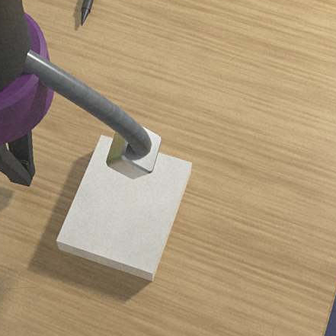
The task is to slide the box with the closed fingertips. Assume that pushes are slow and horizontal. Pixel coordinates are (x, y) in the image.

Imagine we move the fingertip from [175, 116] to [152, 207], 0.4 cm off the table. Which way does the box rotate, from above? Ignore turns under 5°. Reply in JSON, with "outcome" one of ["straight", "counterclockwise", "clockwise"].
{"outcome": "clockwise"}
